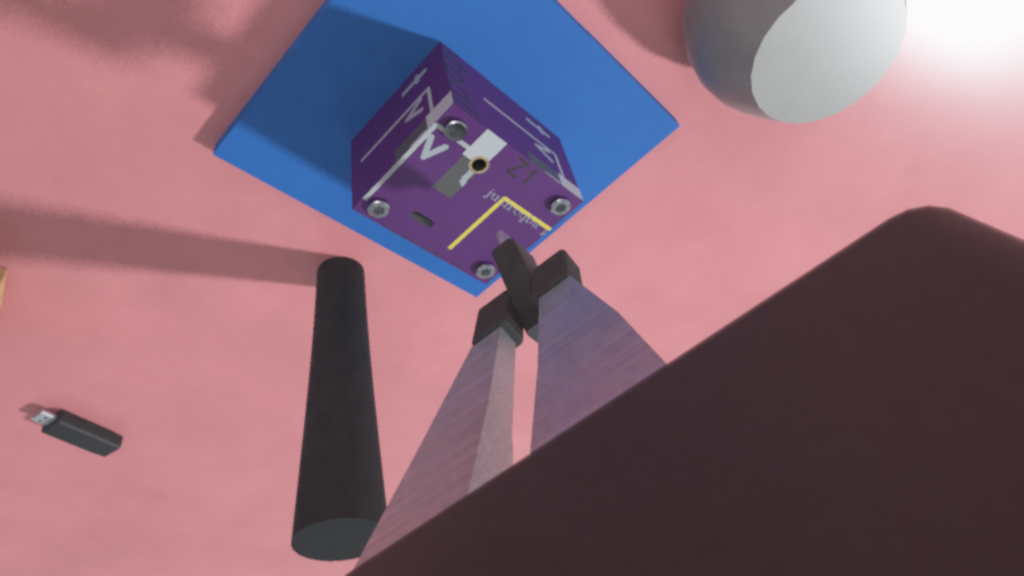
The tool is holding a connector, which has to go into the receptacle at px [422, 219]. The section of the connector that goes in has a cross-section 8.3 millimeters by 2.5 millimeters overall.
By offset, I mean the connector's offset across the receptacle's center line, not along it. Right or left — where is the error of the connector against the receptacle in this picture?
Right
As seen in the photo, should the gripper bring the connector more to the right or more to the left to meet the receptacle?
It should bring it more to the left.
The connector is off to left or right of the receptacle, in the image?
Right
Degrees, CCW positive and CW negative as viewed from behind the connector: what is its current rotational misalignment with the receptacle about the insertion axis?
-10°
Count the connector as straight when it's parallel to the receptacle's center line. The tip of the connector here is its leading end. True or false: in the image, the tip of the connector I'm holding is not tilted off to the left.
False
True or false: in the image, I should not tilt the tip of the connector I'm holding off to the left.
True
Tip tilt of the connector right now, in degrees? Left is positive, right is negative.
+7°
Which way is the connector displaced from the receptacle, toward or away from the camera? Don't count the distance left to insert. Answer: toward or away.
toward
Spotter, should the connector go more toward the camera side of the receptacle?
No
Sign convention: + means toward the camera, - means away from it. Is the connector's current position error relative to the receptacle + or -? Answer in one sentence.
The error is +.
